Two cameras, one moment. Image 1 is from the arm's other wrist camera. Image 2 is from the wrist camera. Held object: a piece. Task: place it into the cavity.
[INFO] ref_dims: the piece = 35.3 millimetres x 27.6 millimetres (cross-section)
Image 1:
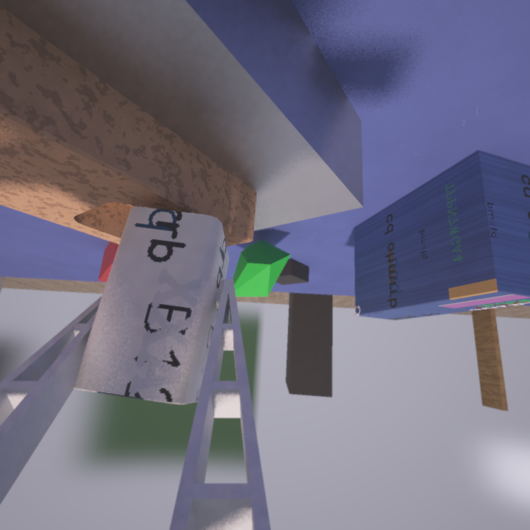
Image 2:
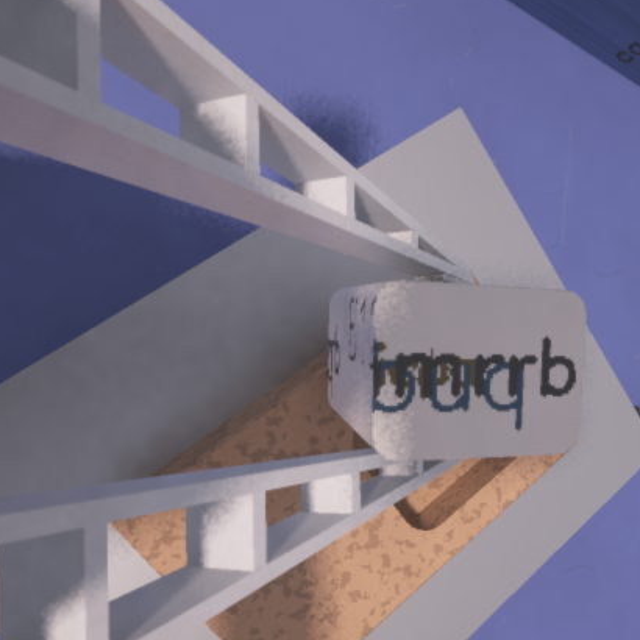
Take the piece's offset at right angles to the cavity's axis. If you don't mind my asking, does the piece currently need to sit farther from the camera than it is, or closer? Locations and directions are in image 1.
farther
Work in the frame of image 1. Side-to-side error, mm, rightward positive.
15 mm
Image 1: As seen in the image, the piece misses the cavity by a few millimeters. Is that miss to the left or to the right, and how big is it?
To the right, 15 mm
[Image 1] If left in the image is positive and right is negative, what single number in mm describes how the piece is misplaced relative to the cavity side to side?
-15 mm
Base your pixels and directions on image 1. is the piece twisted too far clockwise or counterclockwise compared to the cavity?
clockwise
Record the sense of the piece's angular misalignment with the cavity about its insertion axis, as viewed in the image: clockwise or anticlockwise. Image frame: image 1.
clockwise
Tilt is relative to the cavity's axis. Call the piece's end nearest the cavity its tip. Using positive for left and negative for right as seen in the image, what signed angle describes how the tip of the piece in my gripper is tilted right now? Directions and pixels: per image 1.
-6°
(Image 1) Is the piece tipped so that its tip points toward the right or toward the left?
Its tip points toward the right.
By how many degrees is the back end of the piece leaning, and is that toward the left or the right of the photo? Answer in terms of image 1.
6°, toward the left.
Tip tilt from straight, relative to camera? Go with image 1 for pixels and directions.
4° away from the camera.
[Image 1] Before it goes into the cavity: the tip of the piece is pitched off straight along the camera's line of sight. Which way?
Away from the lens
